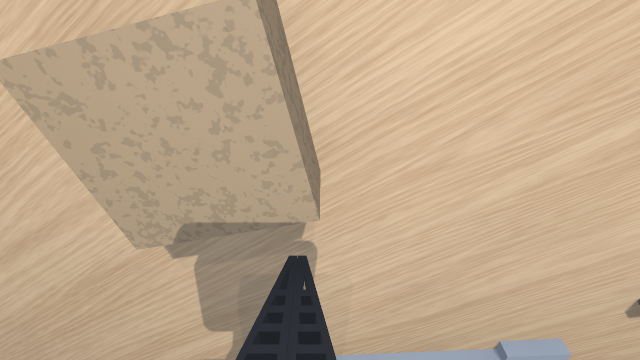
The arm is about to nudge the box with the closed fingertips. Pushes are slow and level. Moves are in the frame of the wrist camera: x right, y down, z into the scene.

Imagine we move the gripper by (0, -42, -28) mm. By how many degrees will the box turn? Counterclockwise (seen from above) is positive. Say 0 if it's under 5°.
27

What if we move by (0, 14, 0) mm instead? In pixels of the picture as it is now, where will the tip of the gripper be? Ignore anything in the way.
(298, 295)

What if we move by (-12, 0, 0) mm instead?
(269, 262)

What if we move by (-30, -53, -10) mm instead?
(216, 129)

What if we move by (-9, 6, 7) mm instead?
(278, 271)

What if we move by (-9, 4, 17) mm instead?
(282, 259)

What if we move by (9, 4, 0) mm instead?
(319, 270)
